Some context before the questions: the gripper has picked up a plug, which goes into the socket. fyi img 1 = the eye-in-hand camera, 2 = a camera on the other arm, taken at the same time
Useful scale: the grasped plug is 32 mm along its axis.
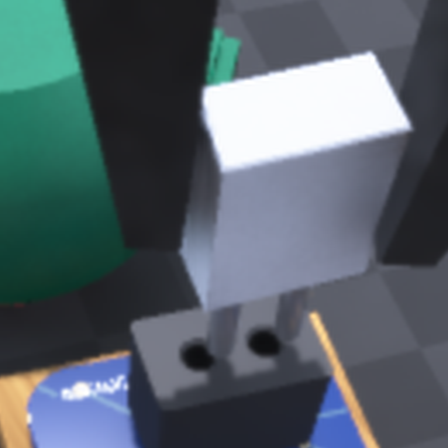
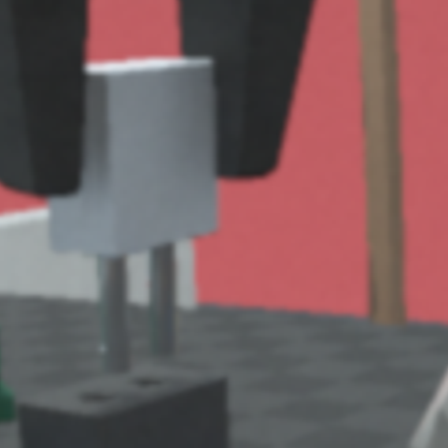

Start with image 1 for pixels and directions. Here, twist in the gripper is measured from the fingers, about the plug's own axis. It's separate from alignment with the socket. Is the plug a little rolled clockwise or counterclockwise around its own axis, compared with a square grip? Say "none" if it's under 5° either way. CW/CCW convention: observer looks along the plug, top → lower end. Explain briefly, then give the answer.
Across its lower end, its midline runs from (207, 349) to (299, 326)
Square in the fingers, that would run from (205, 335) to (302, 339)
So it's rolled about 19° counterclockwise
So: counterclockwise

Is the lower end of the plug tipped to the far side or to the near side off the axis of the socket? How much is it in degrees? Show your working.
If it were straight, the plug would be seen about 40° from end-on
It's seen about 37° from end-on
Its top leans 40 - 37 = 3° to the near side, so its lower end points to the far side
So: far side, 3°

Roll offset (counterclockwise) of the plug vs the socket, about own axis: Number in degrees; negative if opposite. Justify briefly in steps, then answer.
Across its lower end, its midline runs from (207, 349) to (299, 326)
Matched to the socket, that would run from (207, 348) to (299, 326)
So it's rolled about 1° counterclockwise
So: 1

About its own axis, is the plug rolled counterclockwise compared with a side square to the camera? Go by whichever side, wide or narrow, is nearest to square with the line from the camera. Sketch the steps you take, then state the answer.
Across its lower end, its midline runs from (207, 349) to (299, 326)
Square to the camera, that would run from (205, 328) to (301, 346)
So it's rolled about 30° counterclockwise
So: yes

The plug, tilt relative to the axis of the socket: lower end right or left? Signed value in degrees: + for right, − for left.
0
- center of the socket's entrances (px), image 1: (232, 348)
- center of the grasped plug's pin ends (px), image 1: (253, 337)
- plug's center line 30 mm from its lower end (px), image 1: (296, 125)
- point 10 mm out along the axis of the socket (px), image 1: (243, 287)
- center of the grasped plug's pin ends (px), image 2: (141, 361)
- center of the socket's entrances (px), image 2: (124, 388)
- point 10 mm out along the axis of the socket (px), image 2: (118, 296)
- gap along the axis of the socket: 2.7 mm
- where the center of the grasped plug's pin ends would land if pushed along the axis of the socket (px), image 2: (143, 385)
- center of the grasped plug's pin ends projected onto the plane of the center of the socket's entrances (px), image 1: (250, 352)
